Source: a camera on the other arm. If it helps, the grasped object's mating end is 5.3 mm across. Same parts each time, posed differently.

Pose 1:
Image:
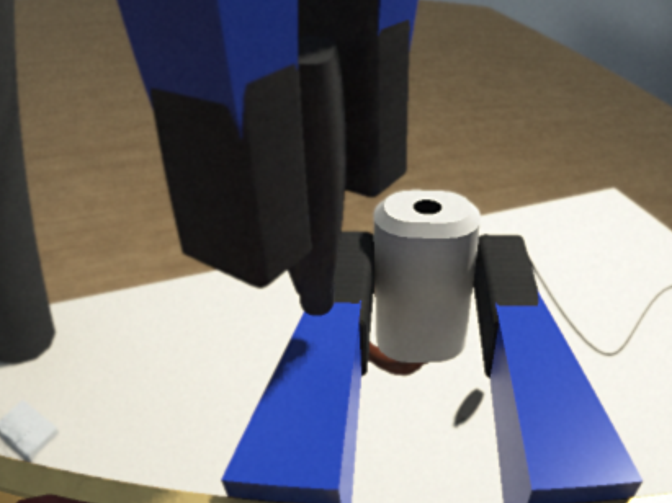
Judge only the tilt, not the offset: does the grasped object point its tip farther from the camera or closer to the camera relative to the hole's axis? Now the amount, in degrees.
5° farther

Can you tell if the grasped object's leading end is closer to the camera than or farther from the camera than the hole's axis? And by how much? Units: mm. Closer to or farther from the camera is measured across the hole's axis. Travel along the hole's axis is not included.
29.2 mm closer

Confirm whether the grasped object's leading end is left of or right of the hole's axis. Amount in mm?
19.0 mm left

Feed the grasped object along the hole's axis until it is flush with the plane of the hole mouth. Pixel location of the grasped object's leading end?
[317, 307]

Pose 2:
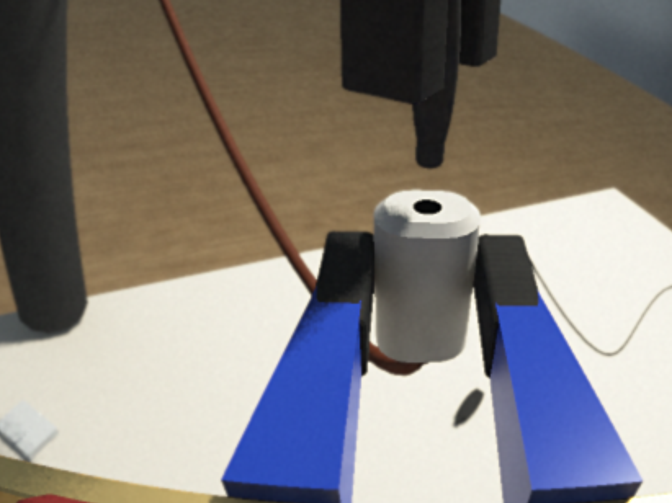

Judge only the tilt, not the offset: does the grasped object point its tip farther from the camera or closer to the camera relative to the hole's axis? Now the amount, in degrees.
0°

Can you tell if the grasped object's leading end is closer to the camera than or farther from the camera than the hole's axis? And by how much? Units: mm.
0.0 mm

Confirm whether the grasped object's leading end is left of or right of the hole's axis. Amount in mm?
0.0 mm

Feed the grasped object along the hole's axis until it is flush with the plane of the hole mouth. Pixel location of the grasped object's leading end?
[427, 206]

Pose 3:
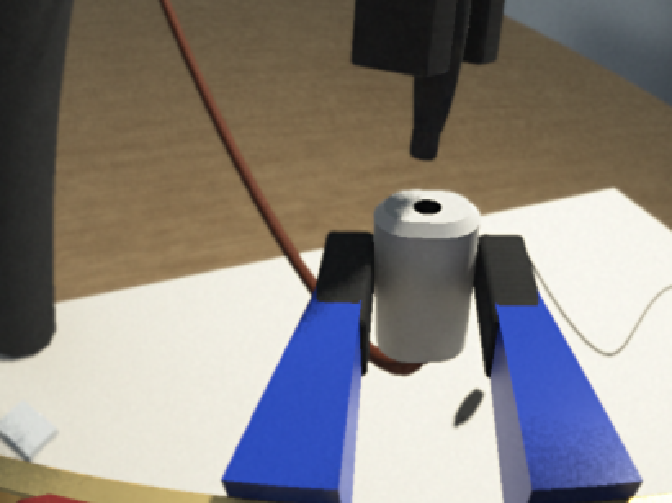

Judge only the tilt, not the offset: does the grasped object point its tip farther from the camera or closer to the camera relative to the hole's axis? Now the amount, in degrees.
9° closer

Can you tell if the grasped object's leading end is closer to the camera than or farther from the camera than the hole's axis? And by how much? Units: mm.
1.4 mm farther

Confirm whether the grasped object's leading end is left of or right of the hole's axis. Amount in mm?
1.3 mm left

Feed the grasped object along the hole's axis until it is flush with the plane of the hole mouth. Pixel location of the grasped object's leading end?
[420, 203]

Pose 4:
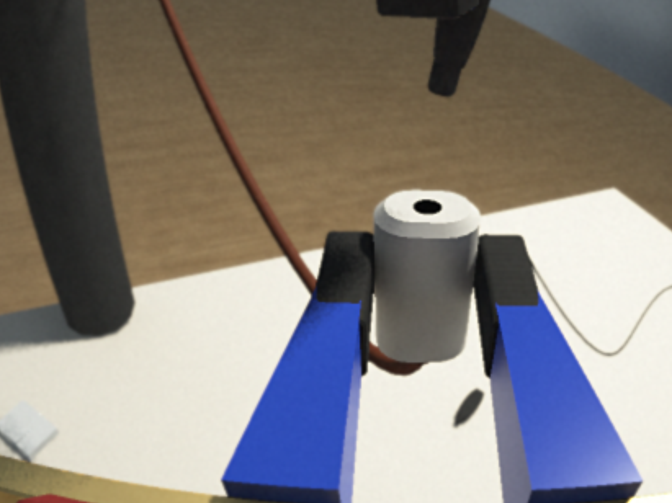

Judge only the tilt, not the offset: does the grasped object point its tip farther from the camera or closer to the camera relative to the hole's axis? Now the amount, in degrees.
4° closer

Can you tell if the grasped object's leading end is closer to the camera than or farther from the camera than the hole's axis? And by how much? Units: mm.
3.2 mm farther

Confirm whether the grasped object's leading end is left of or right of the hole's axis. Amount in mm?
1.4 mm right

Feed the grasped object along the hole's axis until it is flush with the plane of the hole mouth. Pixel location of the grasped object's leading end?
[435, 199]

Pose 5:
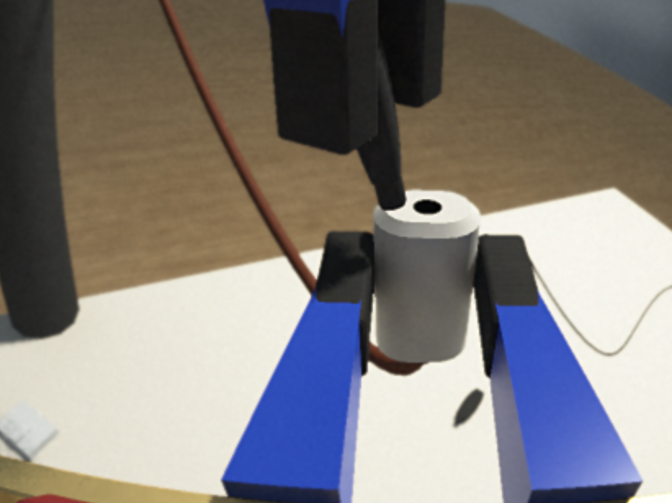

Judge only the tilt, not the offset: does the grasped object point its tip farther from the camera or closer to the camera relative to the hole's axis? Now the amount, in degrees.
8° closer

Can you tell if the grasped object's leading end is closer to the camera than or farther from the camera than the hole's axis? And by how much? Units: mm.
4.9 mm closer

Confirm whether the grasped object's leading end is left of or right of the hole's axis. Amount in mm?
6.4 mm left

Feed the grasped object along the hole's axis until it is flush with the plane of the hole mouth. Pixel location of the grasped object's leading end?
[393, 219]

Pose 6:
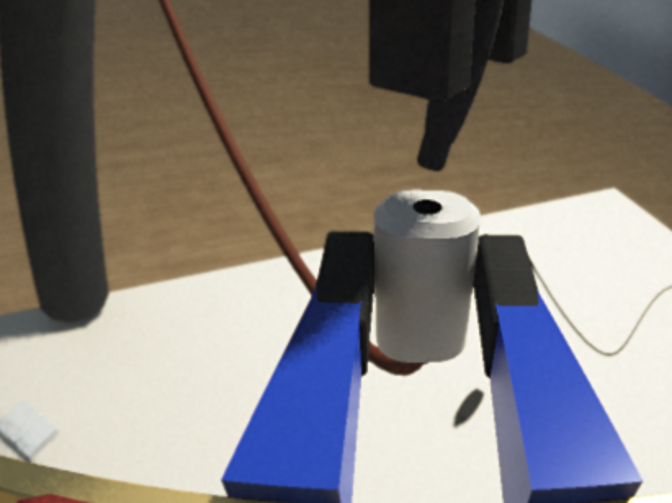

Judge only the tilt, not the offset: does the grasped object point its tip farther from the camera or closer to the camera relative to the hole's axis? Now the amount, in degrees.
11° closer

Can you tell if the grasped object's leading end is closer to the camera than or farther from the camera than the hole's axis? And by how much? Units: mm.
2.6 mm closer

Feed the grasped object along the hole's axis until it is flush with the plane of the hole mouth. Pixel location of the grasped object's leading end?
[427, 214]

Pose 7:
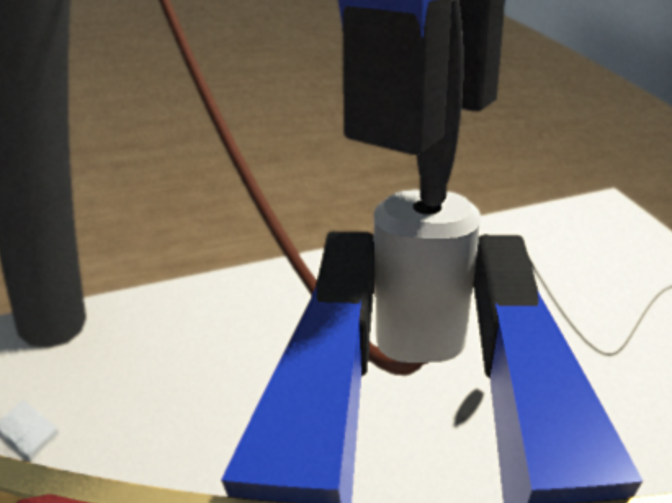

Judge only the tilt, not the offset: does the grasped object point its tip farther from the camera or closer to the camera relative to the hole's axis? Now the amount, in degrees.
5° farther

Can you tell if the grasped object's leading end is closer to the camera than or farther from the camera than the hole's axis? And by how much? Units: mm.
0.6 mm farther

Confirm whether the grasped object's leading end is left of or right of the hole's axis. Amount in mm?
1.0 mm right

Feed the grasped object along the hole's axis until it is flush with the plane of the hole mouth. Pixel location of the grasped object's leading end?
[432, 205]

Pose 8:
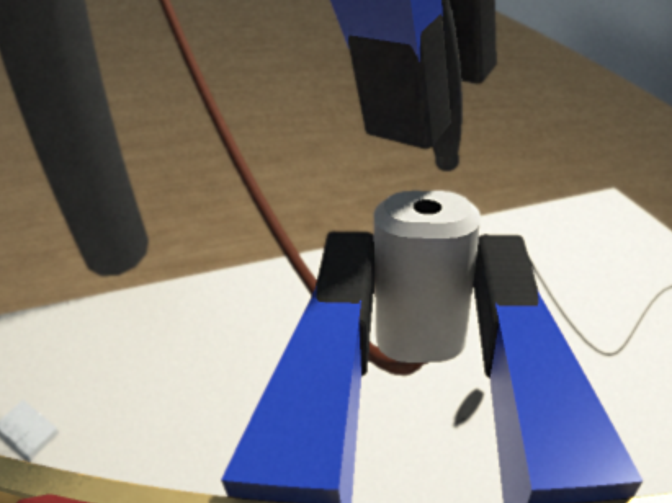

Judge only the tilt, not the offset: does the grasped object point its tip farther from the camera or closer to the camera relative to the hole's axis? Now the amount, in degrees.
14° farther

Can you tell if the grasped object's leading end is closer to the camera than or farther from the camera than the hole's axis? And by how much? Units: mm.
17.0 mm farther

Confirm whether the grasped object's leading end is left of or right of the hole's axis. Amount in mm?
3.6 mm right

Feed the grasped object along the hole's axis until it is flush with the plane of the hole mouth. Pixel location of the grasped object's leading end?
[447, 167]
